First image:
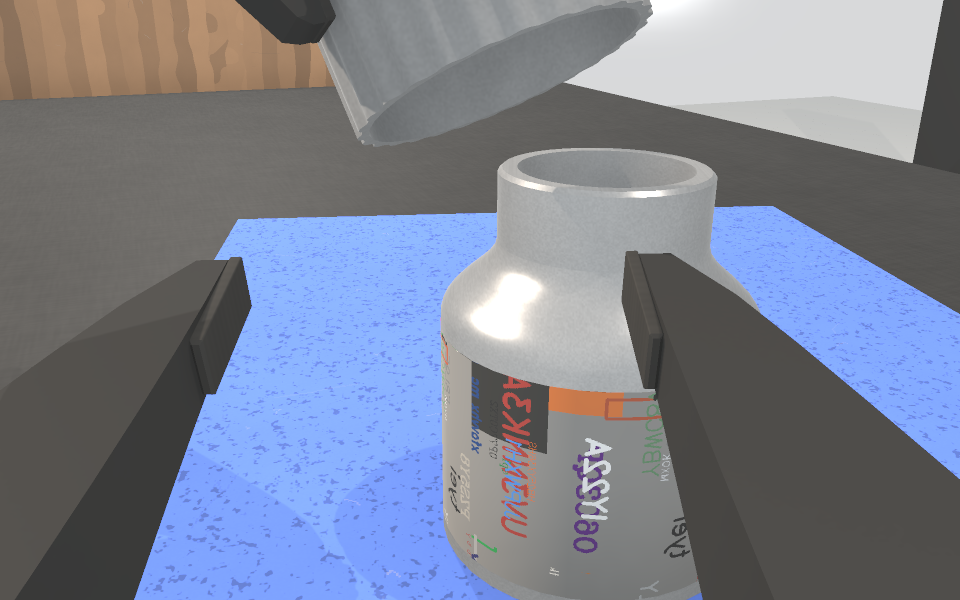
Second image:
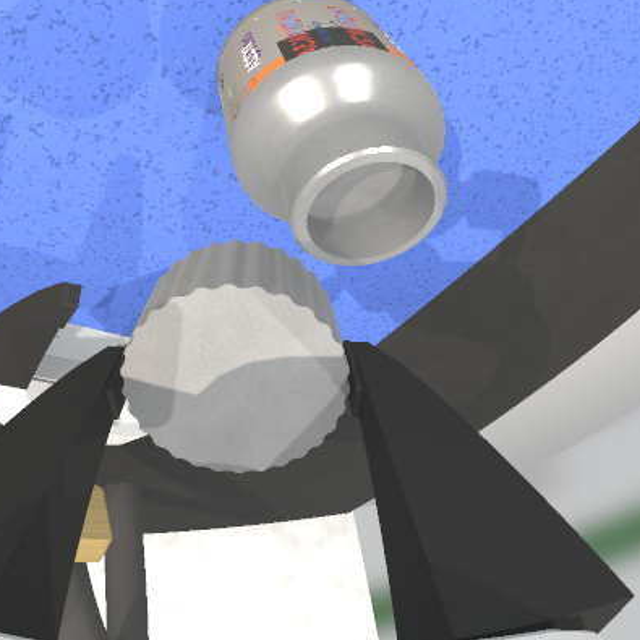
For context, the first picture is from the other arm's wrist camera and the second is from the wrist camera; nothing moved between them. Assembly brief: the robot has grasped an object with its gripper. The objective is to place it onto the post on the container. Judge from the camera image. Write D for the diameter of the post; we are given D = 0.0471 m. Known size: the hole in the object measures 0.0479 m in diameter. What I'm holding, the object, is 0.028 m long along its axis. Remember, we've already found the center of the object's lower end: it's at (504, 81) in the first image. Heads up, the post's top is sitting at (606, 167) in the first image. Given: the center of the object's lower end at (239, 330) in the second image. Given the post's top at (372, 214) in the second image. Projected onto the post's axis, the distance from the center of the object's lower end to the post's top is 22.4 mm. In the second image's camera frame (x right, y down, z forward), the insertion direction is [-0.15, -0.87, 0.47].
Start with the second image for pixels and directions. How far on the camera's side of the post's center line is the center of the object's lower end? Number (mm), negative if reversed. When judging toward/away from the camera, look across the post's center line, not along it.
-6.9
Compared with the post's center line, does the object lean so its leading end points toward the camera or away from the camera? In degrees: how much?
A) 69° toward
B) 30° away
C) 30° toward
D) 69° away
B
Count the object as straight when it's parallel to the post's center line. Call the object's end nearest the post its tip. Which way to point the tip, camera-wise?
Toward the camera.
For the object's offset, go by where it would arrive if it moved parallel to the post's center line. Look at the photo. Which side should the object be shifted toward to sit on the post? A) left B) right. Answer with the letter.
B
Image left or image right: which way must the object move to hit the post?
Image right
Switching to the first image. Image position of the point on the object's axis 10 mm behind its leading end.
(480, 24)
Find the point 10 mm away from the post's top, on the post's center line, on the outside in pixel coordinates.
(608, 120)
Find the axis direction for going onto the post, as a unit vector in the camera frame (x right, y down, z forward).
[0.00, 0.93, 0.36]
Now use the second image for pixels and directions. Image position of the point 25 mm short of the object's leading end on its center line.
(235, 383)
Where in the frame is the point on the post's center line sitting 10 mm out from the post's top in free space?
(383, 239)
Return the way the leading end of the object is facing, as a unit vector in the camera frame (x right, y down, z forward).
[0.00, -0.55, 0.84]
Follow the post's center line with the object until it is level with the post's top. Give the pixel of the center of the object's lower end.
(230, 268)
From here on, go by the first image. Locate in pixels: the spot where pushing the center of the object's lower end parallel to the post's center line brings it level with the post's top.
(502, 212)
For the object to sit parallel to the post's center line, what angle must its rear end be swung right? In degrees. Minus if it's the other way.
25
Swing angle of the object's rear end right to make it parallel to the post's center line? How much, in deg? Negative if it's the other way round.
25
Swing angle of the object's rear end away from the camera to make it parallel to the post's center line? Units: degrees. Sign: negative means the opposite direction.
-17
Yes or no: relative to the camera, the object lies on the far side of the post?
No
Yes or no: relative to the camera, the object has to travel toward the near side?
No
